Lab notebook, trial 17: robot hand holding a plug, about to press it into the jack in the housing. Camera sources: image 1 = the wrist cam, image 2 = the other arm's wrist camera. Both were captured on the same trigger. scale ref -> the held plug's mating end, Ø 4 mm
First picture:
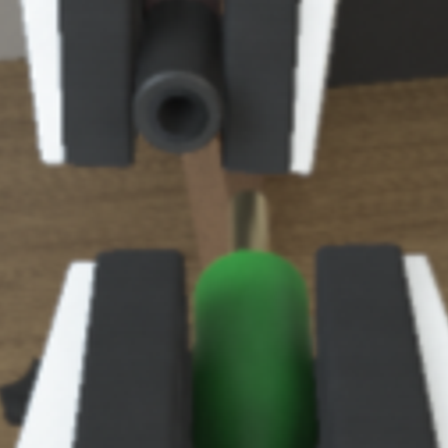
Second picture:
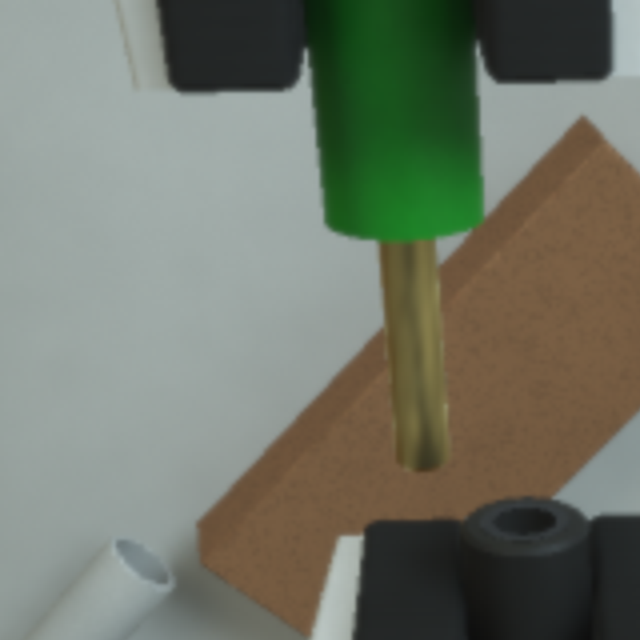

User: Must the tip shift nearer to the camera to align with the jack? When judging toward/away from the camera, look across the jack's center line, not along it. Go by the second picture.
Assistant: yes

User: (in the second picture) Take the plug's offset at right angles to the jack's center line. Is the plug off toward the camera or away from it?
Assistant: away

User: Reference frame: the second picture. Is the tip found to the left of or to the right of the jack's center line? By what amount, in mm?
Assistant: left, 6.9 mm

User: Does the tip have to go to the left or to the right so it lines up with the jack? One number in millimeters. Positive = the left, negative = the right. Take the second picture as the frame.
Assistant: -6.9

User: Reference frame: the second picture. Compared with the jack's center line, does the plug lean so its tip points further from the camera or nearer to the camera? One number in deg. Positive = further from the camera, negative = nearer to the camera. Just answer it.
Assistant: 0
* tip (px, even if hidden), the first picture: x=248, y=203
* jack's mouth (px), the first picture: x=178, y=115
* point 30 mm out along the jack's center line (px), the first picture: x=170, y=278
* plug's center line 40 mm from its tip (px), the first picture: x=256, y=446
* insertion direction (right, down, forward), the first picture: [-0.08, -0.62, 0.78]
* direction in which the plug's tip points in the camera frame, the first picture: [-0.08, -0.62, 0.78]
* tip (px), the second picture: x=423, y=465
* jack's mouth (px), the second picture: x=524, y=521
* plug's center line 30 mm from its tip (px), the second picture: x=390, y=29
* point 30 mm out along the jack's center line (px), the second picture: x=506, y=62
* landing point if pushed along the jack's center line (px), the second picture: x=423, y=468
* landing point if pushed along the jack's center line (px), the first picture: x=248, y=202

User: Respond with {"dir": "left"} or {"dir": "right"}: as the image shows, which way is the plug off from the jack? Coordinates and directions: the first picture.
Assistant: {"dir": "right"}

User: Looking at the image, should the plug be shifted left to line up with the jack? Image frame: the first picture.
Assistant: Yes
